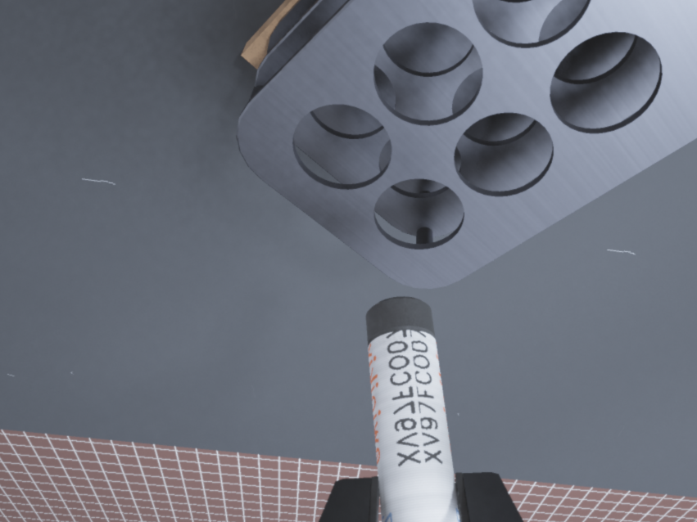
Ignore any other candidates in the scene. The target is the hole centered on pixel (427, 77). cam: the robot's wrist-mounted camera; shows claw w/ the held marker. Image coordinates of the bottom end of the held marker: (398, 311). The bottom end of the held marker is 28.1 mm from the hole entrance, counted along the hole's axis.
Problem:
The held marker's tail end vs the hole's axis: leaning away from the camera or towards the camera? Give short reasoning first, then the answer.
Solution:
If it were straight, the held marker would be seen about 48° from end-on
It's seen about 61° from end-on
Its tail end leans 61 - 48 = 13° away from the camera, so its leading end points towards the camera
Answer: Away

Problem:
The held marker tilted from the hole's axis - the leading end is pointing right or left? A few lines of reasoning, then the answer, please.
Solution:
Leading end at (398, 311)
30 mm back along its center line: (412, 441)
If it were straight, that would be at (392, 427)
The difference has a component of 20.2 px right
At about 5.13 px/mm, that's 20.2 / 5.13 = 3.9 mm
Its tail end leans asin(3.9 / 30) = 7° that way, so its leading end points left
Answer: Left

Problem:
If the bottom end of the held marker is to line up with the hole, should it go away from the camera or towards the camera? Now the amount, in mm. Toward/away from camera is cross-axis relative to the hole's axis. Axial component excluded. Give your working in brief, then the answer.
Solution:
Leading end at (398, 311), hole at (427, 77)
Gap along the axis ≈ 28.1 mm
Pushed straight in, it lands at (402, 228)
Its miss has a component of 150.4 px away from the camera
Scale that way ≈ 3.7 px/mm
Offset = 150.4 / 3.7 = 40.6 mm
Answer: 40.6 mm towards

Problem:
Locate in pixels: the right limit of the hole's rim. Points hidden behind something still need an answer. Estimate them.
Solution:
(482, 79)

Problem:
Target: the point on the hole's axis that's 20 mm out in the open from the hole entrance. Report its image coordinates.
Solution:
(427, 131)

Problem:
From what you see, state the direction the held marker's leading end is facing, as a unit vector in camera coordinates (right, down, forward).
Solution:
[-0.10, -0.87, 0.49]

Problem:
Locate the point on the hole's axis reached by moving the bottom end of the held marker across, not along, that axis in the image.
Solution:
(427, 156)
